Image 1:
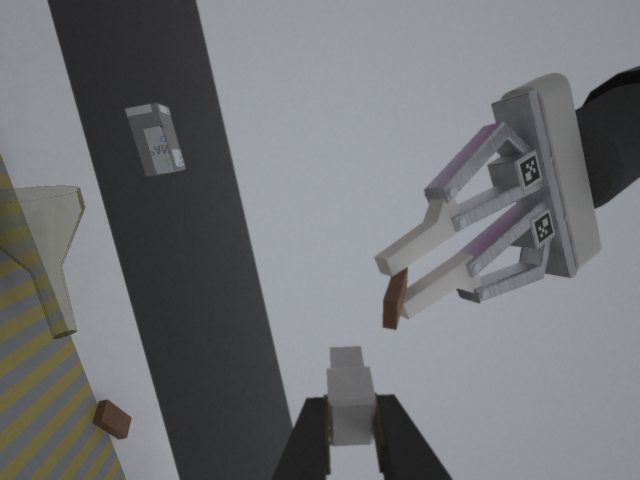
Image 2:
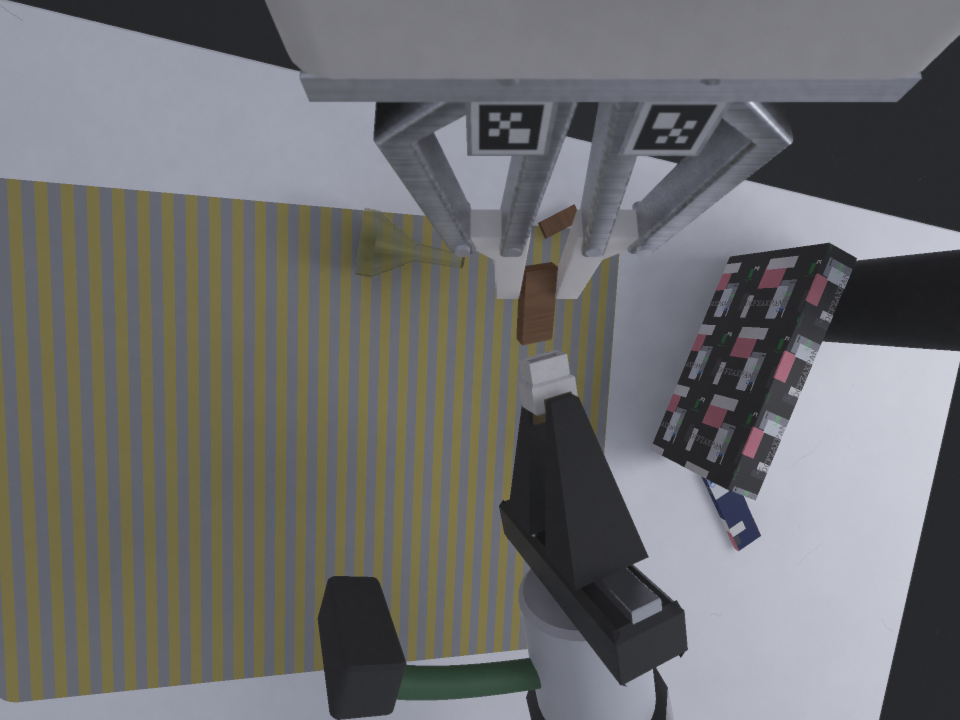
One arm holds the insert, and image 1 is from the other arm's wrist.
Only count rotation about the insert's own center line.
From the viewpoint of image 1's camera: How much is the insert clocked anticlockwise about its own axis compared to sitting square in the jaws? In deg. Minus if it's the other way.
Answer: -21
